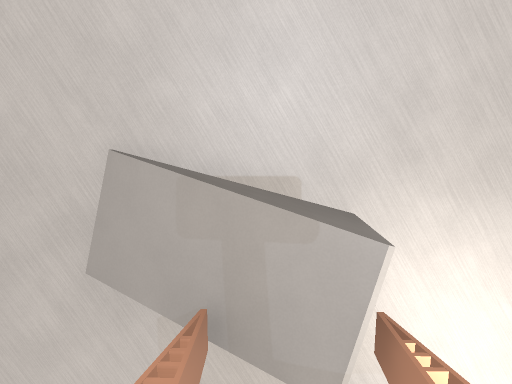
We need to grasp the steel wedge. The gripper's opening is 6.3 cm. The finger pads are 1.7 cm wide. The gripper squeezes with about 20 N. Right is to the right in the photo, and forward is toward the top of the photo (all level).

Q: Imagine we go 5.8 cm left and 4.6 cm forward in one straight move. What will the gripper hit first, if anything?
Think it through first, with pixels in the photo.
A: Path of the gripper's tip: (290, 331) to (130, 209)
Height above the table: 3.0 cm to 2.9 cm
After 1.0 cm, a finger hits the steel wedge at (370, 317).
Answer: The steel wedge
